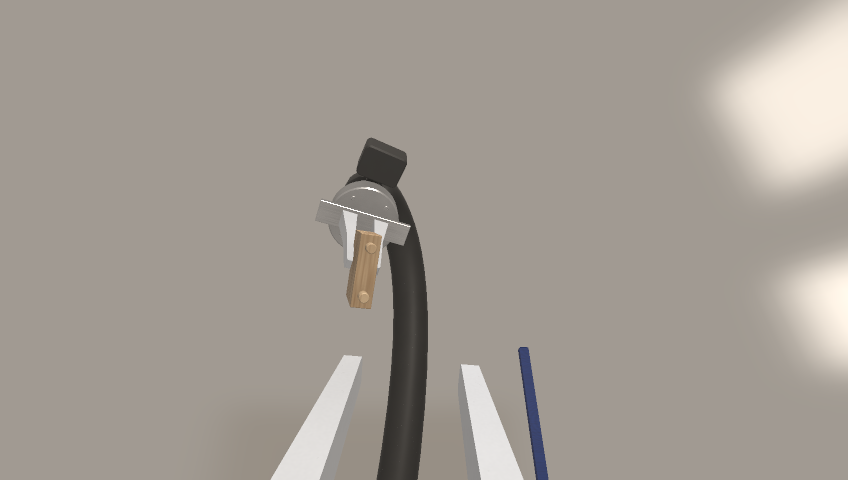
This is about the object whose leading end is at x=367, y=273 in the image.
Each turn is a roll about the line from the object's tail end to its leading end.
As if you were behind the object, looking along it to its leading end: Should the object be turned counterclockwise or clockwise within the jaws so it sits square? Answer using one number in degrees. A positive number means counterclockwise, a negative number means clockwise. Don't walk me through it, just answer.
8
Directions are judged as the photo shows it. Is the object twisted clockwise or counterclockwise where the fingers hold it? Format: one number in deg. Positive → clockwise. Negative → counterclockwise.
-8
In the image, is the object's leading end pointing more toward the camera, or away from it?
toward
